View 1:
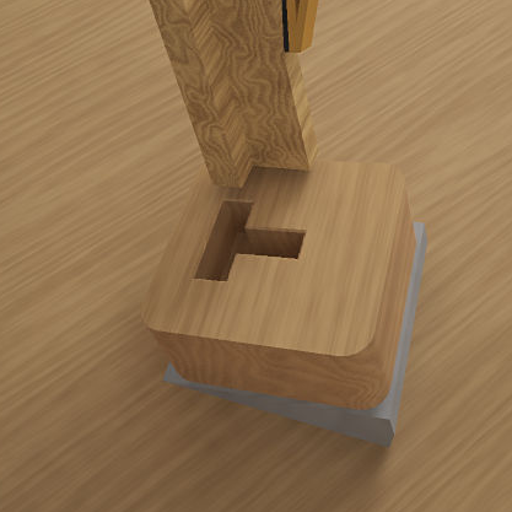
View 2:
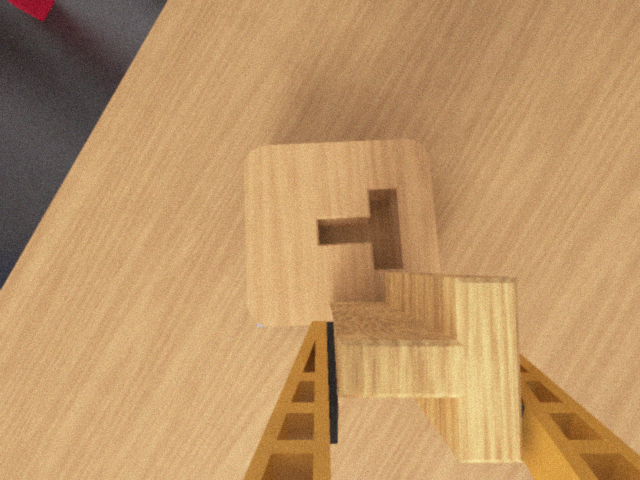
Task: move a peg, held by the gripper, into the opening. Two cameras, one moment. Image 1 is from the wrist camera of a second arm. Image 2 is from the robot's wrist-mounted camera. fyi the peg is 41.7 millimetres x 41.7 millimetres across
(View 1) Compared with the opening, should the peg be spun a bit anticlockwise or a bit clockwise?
anticlockwise

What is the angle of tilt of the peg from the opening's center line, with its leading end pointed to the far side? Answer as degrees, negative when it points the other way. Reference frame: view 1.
-4

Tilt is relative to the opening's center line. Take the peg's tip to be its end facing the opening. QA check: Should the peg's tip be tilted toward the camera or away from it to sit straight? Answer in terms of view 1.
The tip should be tilted 4° away from the camera.

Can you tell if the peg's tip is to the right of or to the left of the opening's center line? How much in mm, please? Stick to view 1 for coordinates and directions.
20.3 mm right

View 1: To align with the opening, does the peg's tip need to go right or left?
Left

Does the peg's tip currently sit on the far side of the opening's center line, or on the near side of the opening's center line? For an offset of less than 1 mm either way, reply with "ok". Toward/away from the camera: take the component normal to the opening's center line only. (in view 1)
Far side

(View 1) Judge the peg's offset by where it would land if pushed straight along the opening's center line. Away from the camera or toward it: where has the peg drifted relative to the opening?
Away from it
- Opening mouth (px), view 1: (253, 240)
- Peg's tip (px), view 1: (271, 158)
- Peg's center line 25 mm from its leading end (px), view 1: (260, 116)
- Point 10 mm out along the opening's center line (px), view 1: (247, 226)
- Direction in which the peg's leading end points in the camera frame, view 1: [0.25, 0.73, 0.64]
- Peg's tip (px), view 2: (371, 315)
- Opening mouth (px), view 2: (359, 229)
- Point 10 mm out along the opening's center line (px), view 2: (361, 225)
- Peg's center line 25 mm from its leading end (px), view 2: (379, 322)
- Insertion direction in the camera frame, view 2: [-0.01, 0.16, 0.99]
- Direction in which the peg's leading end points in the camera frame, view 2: [0.00, 0.07, 1.00]
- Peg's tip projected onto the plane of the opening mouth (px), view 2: (370, 315)
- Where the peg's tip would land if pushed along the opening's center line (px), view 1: (273, 164)
